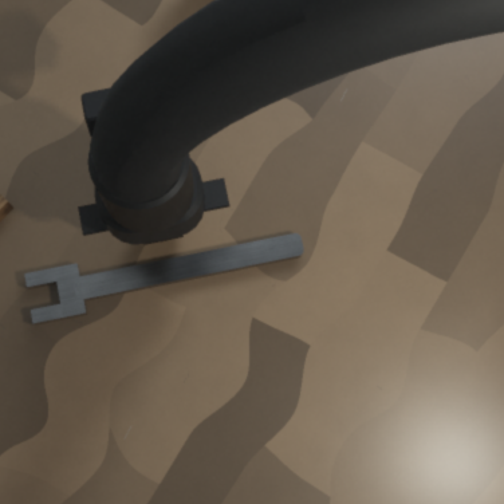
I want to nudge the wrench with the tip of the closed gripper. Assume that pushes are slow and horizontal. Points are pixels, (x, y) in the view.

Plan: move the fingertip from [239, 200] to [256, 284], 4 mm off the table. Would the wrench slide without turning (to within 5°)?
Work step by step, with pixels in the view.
In the view, it goes mostly down.
The center of mass is at [154, 274].
The push's line passes right of the center of mass.
Pushing down, right of the center of mass, turns it clockwise.
Answer: No
